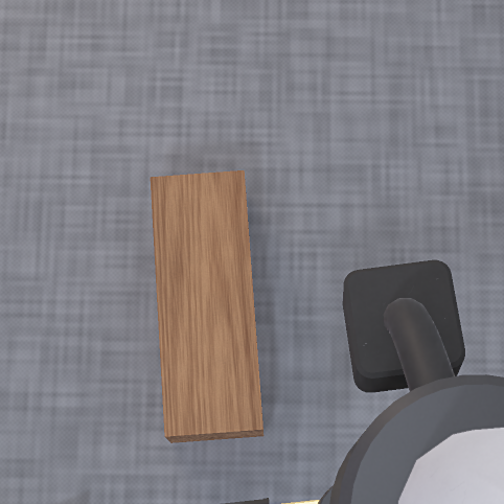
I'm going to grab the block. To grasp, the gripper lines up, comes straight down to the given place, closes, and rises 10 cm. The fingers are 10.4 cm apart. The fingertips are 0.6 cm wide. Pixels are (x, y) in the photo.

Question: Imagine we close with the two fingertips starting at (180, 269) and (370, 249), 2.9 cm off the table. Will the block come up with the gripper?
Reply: No.
